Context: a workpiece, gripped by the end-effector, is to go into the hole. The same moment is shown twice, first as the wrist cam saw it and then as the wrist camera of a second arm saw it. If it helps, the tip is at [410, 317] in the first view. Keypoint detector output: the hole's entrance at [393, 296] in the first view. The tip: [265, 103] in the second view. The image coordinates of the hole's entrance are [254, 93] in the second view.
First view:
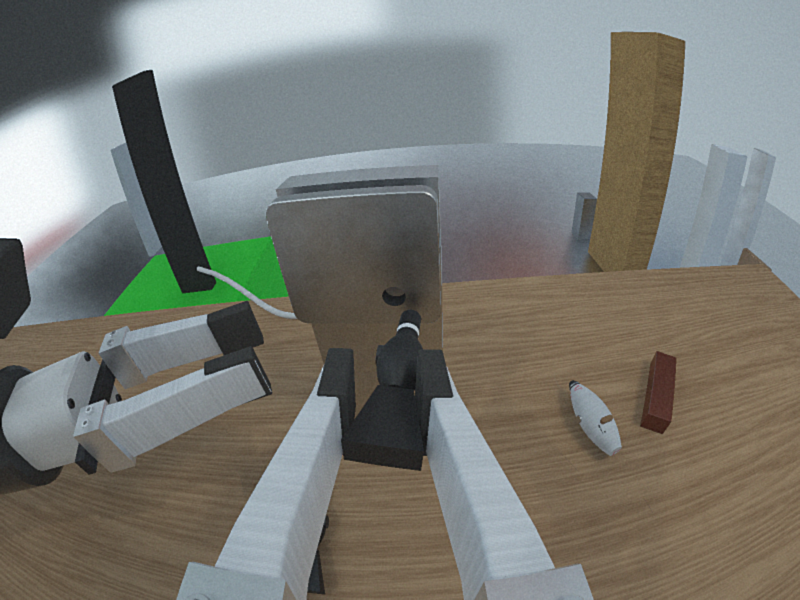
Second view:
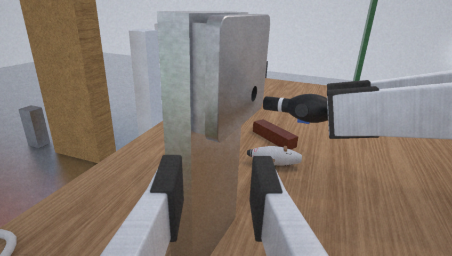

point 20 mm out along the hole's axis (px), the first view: [388, 328]
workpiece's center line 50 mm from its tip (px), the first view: [391, 410]
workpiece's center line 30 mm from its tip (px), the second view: [313, 108]
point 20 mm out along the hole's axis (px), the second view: [286, 99]
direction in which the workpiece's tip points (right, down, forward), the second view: [-0.88, -0.14, 0.45]
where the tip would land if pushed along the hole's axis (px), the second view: [257, 101]
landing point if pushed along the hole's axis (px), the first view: [411, 309]
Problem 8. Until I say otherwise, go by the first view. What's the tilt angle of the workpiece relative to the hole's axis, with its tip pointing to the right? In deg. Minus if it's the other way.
+3
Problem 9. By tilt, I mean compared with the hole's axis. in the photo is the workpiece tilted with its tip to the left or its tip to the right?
right
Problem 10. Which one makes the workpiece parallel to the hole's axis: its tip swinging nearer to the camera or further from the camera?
nearer
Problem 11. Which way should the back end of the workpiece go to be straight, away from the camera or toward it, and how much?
Away from the camera, 4 degrees.
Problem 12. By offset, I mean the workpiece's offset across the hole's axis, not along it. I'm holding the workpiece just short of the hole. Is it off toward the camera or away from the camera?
It's off away from the camera.
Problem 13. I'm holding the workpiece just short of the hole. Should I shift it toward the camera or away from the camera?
I should shift it toward the camera.
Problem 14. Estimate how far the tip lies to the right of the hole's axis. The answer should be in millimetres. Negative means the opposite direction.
+8.1
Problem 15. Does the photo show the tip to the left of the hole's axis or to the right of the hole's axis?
right
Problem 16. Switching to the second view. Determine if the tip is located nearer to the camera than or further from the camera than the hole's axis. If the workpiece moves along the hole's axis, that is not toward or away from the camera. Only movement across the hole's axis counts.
further
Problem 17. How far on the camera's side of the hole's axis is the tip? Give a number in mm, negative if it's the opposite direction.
-8.8
